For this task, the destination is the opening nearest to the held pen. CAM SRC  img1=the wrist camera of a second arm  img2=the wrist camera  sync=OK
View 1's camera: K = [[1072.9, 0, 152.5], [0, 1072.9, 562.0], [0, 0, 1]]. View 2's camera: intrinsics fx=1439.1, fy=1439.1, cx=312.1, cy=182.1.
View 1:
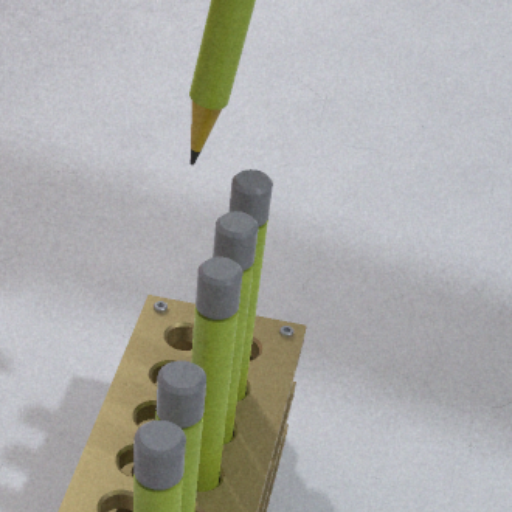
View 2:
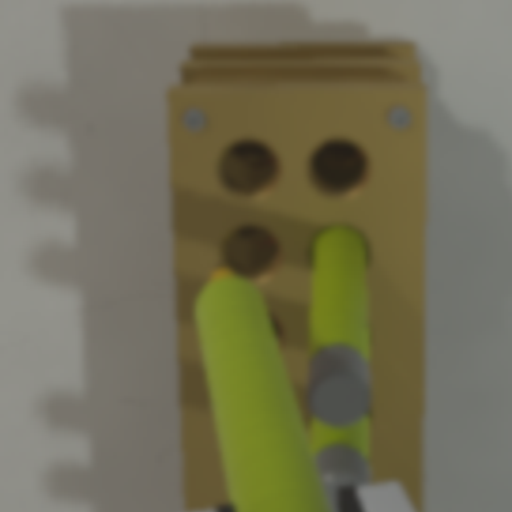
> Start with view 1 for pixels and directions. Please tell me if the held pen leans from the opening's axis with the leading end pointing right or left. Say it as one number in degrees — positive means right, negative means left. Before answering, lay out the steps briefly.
Leading end at (192, 164)
30 mm back along its center line: (218, 58)
If it were straight, that would be at (199, 54)
The difference has a component of 19.8 px right
At about 4.08 px/mm, that's 19.8 / 4.08 = 4.9 mm
Its back end leans asin(4.9 / 30) = 9° that way, so its leading end points left
=> -9

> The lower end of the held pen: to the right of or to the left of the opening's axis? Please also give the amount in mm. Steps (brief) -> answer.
Leading end at (192, 164), opening at (184, 336)
Gap along the axis ≈ 59.3 mm
Pushed straight in, it lands at (181, 334)
Its miss has a component of 3.3 px left
Scale that way ≈ 3.21 px/mm
Offset = 3.3 / 3.21 = 1.0 mm
=> Left, 1.0 mm

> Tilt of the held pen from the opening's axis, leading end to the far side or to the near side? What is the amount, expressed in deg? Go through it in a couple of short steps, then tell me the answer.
If it were straight, the held pen would be seen about 57° from end-on
It's seen about 57° from end-on
Its back end leans 57 - 57 = 0°
=> 0 degrees

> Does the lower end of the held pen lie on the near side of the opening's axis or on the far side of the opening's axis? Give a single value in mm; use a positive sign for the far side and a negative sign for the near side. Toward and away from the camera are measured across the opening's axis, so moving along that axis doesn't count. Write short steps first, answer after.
View 1: leading end at (192, 164), opening at (184, 336)
View 2: leading end at (219, 267), opening at (248, 169)
Let g be the gap along the axis, d the offset away from view 1's camera, and s the offset to the right in view 1
s ≈ -1.0 mm
In view 1 it looks 45.1 mm out along the axis: 0.75 g + 0.66 d = 45.1
In view 2 it looks 16.5 mm out along the axis: 0.28 g - 0.87 d - 0.41 s = 16.5
Solving: g = 59.5 mm, d = 0.7 mm
=> 0.7
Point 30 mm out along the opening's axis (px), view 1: (189, 256)
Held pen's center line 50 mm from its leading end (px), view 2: (250, 391)
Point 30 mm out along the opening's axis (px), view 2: (238, 214)
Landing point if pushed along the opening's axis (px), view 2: (243, 167)

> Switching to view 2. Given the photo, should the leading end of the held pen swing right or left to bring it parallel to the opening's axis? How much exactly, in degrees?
Right, 9 degrees

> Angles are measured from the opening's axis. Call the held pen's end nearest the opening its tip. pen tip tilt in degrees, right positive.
-9
